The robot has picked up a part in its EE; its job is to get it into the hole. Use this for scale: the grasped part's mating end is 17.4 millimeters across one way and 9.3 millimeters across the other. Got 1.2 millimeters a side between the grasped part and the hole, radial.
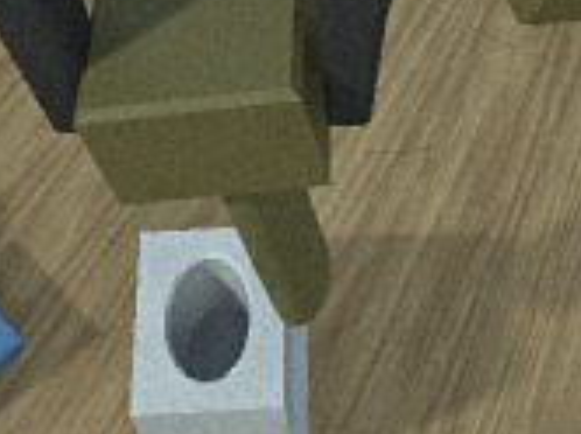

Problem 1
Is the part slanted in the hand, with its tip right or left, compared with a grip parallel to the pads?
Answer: right
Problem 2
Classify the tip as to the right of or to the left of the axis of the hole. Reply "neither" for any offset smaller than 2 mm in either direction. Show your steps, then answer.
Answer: Tip at (300, 275), hole at (209, 315)
Gap along the axis ≈ 1.8 mm
Pushed straight in, it lands at (301, 280)
Its miss has a component of 97.2 px right
Scale that way ≈ 6.94 px/mm
Offset = 97.2 / 6.94 = 14.0 mm
=> right
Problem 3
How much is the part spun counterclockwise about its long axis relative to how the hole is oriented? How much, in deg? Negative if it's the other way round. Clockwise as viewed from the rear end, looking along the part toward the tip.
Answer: -3
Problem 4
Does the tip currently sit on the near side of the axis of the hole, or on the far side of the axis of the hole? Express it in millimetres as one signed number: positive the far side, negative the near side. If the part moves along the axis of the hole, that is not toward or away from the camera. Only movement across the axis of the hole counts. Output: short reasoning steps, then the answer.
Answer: Tip at (300, 275), hole at (209, 315)
Gap along the axis ≈ 1.8 mm
Pushed straight in, it lands at (301, 280)
Its miss has a component of 14.3 px to the far side
Scale that way ≈ 6.09 px/mm
Offset = 14.3 / 6.09 = 2.3 mm
=> +2.3
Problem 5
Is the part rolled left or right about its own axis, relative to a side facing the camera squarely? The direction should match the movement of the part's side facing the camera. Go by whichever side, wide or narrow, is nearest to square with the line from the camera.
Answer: left
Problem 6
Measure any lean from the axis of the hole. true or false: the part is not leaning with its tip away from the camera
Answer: true
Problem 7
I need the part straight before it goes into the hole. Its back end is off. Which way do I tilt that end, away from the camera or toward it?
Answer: Toward the camera.
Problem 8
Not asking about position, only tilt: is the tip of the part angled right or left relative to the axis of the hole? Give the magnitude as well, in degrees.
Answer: 8 degrees right
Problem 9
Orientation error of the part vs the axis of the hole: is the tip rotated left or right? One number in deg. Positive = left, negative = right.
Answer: -8
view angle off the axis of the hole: 28 degrees
